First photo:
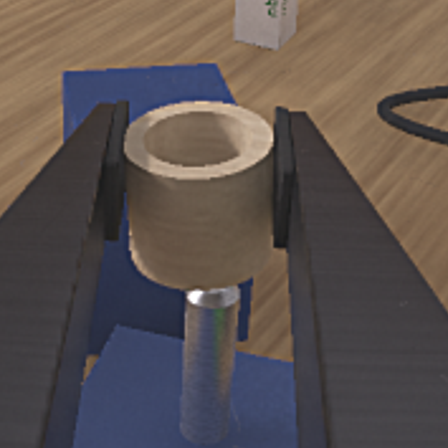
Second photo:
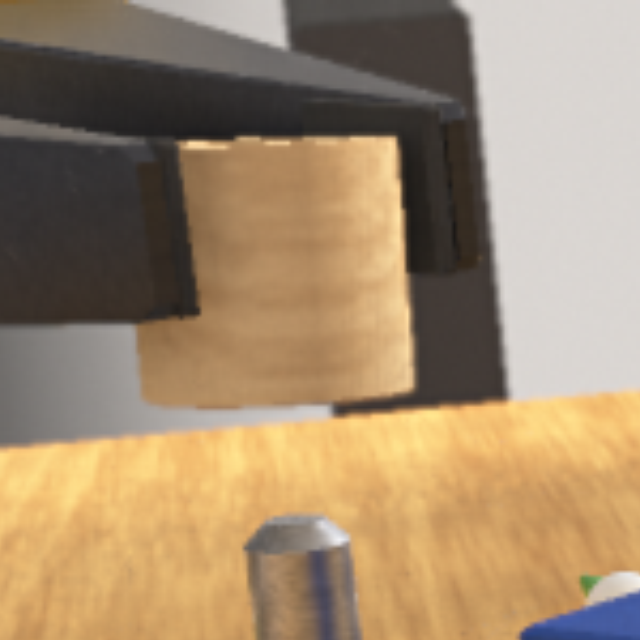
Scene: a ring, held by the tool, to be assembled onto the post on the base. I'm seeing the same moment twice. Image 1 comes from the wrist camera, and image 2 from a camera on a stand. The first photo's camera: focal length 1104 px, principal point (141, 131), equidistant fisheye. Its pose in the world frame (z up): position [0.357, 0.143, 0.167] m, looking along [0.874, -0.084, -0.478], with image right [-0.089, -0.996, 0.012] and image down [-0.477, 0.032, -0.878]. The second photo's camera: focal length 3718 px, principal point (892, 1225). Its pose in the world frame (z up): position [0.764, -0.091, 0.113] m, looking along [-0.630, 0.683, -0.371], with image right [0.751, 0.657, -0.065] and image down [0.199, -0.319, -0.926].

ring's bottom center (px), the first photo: (202, 248)
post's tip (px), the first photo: (213, 283)
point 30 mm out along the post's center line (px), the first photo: (222, 131)
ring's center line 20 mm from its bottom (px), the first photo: (197, 144)
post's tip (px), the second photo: (294, 519)
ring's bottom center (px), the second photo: (278, 395)
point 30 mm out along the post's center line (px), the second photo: (249, 163)
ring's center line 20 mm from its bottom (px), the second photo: (259, 156)
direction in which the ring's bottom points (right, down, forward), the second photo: [0.03, 0.95, 0.31]
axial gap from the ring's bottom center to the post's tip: 10.0 mm
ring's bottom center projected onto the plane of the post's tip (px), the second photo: (292, 509)
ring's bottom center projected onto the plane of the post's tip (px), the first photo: (199, 296)
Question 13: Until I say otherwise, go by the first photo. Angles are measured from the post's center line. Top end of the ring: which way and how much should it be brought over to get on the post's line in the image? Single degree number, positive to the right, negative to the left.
4°
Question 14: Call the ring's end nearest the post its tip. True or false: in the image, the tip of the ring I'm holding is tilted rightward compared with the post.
True
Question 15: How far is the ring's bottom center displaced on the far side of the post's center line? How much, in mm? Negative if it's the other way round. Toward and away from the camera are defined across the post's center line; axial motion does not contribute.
-4.1
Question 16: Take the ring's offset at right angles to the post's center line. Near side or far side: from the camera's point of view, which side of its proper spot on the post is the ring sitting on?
Near side
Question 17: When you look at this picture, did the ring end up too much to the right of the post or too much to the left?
left
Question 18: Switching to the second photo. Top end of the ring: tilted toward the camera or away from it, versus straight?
Away
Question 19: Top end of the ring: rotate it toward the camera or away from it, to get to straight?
Toward
